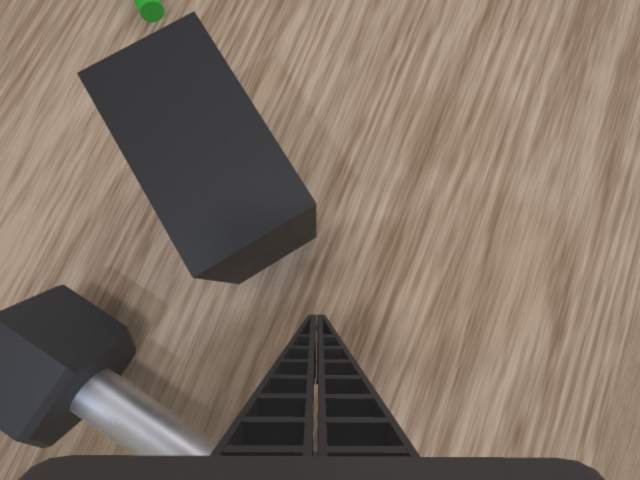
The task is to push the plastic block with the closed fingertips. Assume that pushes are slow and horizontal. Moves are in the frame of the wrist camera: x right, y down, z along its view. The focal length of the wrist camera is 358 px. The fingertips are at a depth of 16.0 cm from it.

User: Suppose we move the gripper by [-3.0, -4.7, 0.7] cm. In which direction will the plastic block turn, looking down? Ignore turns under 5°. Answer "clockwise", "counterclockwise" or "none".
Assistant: none

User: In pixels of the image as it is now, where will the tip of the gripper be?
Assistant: [251, 227]

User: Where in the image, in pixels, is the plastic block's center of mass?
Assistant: [220, 171]

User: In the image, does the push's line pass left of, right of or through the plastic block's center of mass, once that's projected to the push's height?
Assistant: Through it

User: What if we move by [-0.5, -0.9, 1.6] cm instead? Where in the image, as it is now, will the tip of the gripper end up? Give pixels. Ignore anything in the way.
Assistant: [306, 306]

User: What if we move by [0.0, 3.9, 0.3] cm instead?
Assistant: [316, 416]

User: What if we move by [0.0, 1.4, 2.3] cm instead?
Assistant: [316, 348]

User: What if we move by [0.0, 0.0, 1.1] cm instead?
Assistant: [316, 326]

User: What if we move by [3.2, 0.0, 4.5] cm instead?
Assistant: [372, 312]

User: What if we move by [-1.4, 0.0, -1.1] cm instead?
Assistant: [282, 339]

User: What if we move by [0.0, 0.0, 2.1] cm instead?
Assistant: [316, 322]

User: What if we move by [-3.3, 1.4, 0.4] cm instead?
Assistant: [244, 362]
